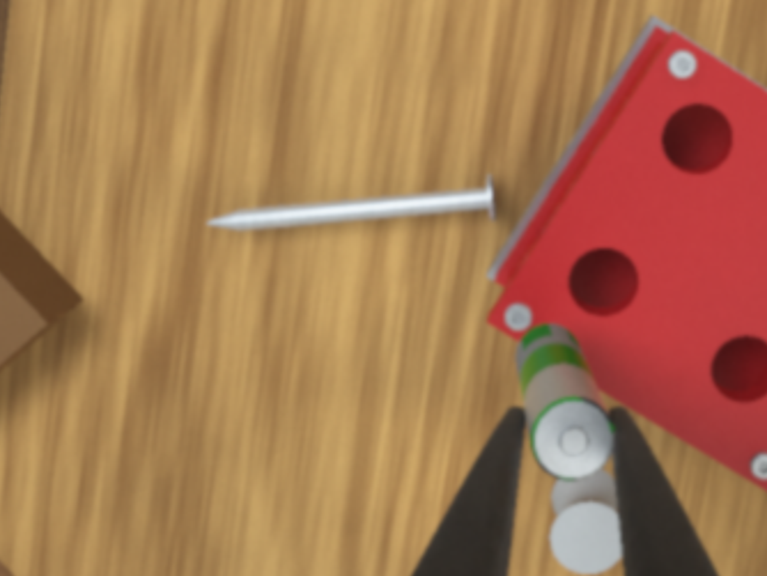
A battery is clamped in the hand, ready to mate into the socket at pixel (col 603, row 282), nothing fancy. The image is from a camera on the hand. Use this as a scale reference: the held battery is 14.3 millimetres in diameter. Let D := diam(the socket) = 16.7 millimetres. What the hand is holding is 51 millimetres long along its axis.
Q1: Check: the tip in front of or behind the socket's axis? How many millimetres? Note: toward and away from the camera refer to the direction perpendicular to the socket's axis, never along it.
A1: behind, 9.9 mm

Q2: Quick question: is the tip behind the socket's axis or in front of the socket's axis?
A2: behind

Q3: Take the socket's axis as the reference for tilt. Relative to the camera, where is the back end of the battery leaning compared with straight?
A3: Toward the camera

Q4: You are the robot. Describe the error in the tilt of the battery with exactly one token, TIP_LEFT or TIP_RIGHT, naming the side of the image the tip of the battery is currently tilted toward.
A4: TIP_LEFT

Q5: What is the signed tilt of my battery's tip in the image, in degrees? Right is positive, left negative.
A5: -5°

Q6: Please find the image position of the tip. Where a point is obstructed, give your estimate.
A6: (548, 355)

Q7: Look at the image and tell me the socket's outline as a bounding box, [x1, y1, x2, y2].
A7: [568, 247, 638, 316]

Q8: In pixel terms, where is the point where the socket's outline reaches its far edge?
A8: (606, 316)

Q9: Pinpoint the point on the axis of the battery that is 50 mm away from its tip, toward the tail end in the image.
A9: (573, 439)

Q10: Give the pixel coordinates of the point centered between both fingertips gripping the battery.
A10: (567, 416)

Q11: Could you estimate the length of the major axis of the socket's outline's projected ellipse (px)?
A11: 71 px

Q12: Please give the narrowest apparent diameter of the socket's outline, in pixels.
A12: 68 px

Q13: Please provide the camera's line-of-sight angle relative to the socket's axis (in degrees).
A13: 17 degrees

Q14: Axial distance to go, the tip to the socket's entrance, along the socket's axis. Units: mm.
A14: 17.1 mm

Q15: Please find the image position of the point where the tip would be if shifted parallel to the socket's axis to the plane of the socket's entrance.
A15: (548, 328)
